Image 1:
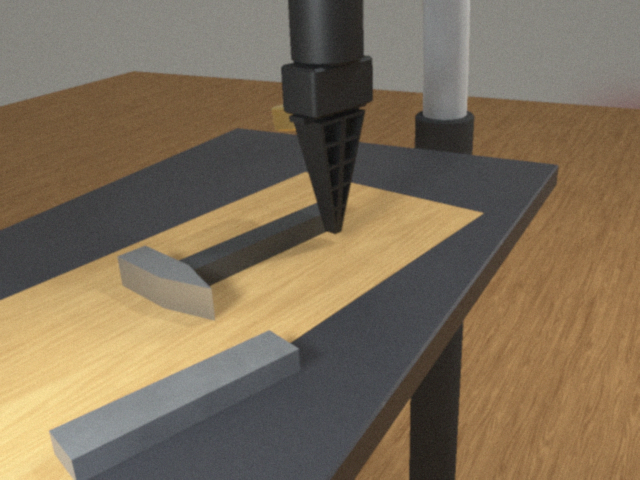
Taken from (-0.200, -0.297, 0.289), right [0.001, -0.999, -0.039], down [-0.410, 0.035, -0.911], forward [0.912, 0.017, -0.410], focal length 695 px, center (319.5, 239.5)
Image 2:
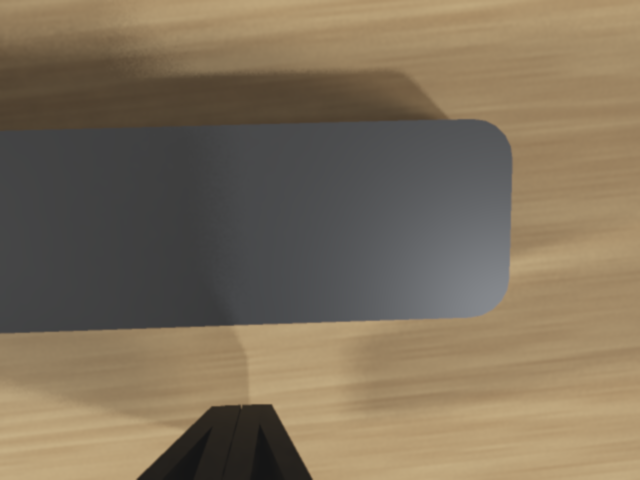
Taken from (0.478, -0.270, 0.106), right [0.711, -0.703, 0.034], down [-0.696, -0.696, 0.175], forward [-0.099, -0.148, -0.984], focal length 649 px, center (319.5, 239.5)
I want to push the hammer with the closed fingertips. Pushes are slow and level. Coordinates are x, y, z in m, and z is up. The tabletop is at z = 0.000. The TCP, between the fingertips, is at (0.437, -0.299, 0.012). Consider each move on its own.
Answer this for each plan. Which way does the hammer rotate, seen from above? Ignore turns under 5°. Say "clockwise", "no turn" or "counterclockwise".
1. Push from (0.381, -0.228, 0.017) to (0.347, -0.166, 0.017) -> counterclockwise
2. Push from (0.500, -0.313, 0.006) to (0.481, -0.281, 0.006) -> no turn
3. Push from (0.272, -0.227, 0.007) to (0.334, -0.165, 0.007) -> clockwise
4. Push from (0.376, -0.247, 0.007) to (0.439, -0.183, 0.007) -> counterclockwise
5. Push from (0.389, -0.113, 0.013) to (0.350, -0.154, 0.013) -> no turn
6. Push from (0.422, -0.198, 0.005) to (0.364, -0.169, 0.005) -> clockwise
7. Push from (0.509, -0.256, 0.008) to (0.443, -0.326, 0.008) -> clockwise
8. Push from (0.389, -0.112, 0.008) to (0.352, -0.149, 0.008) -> no turn
